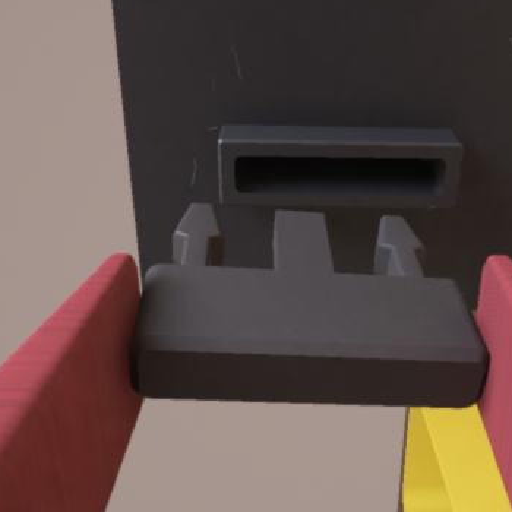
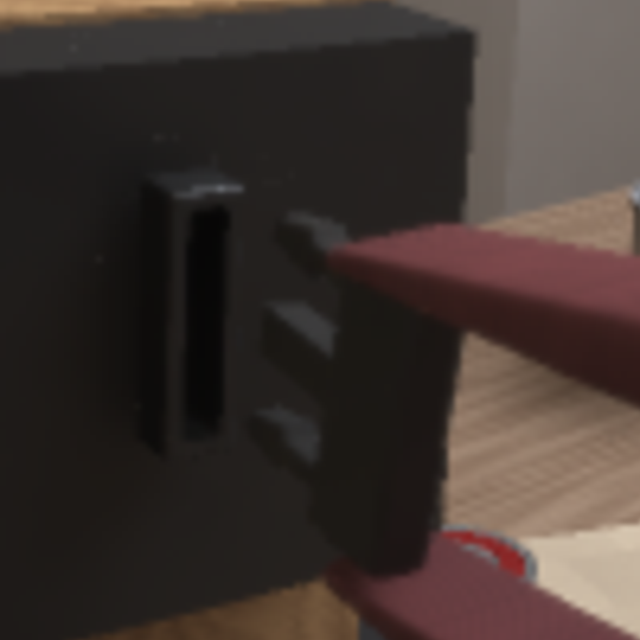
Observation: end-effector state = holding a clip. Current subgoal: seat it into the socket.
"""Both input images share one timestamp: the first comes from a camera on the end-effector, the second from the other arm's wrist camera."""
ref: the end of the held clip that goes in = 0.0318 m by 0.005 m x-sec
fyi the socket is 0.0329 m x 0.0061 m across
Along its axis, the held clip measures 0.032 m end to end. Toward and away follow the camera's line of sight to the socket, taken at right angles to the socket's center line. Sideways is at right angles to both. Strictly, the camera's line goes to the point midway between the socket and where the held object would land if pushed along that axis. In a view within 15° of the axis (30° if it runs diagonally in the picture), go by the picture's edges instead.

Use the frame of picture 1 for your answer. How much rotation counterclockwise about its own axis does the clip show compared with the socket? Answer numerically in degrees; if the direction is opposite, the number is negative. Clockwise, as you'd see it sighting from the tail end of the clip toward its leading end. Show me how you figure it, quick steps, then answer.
Across its leading end, its midline runs from (189, 219) to (401, 232)
Matched to the socket, that would run from (190, 227) to (402, 225)
So it's rolled about 4° clockwise
Answer: -4
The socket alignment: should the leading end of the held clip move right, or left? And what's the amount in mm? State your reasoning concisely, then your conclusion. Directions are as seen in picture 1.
Leading end at (297, 226), socket at (340, 175)
Gap along the axis ≈ 18.0 mm
Pushed straight in, it lands at (296, 178)
Its miss has a component of 43.9 px left
Scale that way ≈ 6.42 px/mm
Offset = 43.9 / 6.42 = 6.8 mm
Answer: right, 6.8 mm
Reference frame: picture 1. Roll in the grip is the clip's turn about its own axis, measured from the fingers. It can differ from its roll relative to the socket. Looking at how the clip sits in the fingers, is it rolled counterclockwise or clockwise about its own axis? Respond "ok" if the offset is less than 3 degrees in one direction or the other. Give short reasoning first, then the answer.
Across its leading end, its midline runs from (189, 219) to (401, 232)
Square in the fingers, that would run from (190, 229) to (403, 223)
So it's rolled about 6° clockwise
Answer: clockwise
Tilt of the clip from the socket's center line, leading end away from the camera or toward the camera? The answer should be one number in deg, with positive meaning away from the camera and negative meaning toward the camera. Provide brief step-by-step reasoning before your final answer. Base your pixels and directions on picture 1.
If it were straight, the clip would be seen about 24° from end-on
It's seen about 28° from end-on
Its tail end leans 28 - 24 = 4° away from the camera, so its leading end points toward the camera
Answer: -4
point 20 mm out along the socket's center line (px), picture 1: (349, 228)
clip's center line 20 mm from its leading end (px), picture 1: (306, 309)
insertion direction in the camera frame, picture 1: [-0.04, -0.50, 0.86]
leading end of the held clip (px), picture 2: (278, 326)
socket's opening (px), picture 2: (205, 326)
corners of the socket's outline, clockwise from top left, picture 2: (188, 210), (229, 204), (221, 436), (181, 444)
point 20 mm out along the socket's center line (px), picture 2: (289, 382)
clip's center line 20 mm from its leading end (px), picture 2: (364, 393)
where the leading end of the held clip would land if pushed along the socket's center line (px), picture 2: (202, 278)
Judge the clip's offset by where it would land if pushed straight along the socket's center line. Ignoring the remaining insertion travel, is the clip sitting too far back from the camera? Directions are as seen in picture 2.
No.
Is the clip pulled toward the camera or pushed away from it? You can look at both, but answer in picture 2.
pulled
